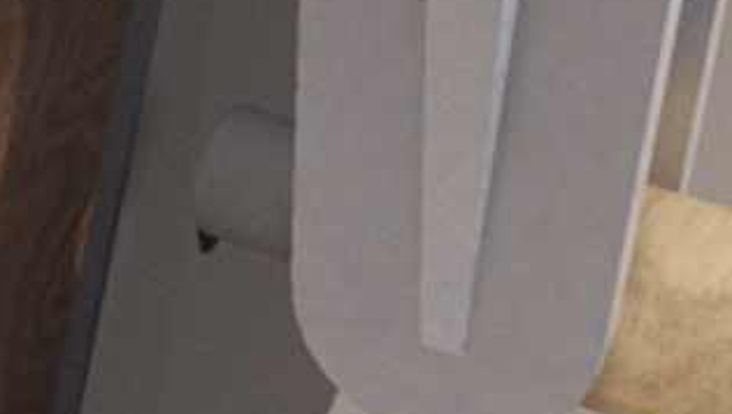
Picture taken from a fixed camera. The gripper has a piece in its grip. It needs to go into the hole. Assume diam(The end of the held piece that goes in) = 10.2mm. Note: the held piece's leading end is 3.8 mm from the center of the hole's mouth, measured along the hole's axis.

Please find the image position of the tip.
[222, 168]
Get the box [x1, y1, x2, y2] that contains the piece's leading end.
[192, 106, 252, 229]
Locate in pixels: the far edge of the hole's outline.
[237, 193]
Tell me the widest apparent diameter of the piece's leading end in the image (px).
128 px
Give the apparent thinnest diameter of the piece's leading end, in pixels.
48 px
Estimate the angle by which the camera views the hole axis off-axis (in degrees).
76°
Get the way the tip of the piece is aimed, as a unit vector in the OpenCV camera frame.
[-0.87, -0.33, 0.36]
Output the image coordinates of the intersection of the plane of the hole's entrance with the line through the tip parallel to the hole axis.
[176, 155]
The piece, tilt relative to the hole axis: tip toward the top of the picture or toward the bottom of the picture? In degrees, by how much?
Up, 3°
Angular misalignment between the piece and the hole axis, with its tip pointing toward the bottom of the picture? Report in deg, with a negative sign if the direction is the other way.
-3
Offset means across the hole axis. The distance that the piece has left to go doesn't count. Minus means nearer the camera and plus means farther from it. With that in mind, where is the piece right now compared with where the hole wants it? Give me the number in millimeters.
-15.9 mm
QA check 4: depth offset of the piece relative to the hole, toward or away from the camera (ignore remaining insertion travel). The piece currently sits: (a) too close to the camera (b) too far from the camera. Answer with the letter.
a
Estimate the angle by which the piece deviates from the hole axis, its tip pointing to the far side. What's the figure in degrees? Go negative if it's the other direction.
8
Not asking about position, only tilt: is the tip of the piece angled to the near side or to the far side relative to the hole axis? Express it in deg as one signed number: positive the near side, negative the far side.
-8
